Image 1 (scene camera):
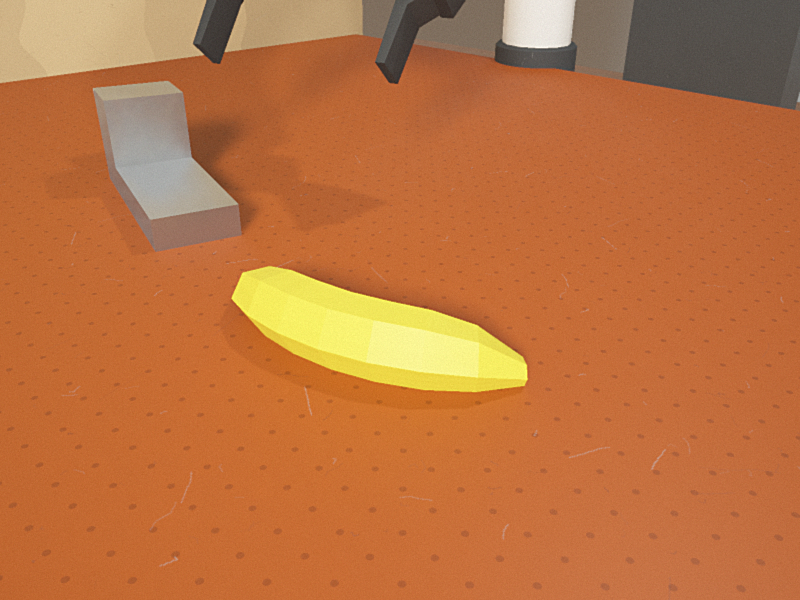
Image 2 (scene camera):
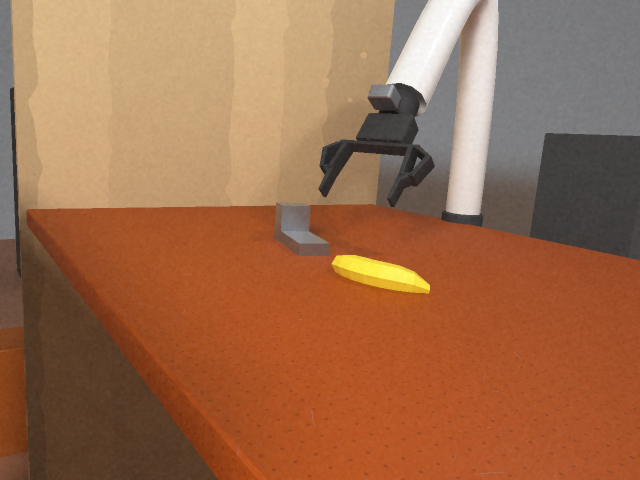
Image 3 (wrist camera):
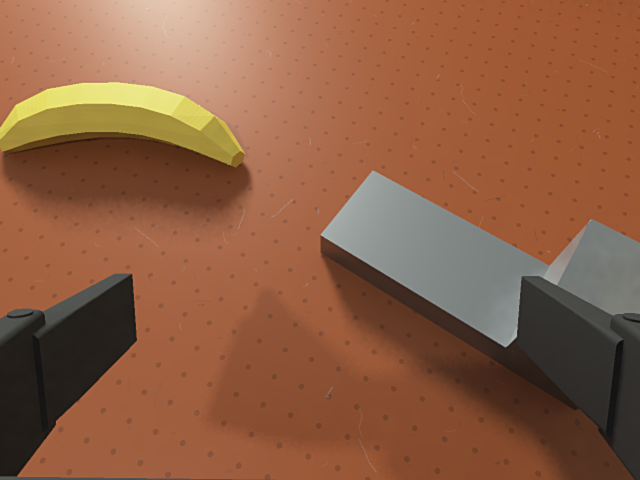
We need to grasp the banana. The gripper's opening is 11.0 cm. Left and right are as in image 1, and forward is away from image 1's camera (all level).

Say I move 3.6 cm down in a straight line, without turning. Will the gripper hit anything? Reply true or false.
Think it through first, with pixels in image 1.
Path of the gripper's tip: [291, 63] to [295, 130]
Height above the table: 7.7 cm to 4.1 cm
Nothing is in the way.
Answer: false
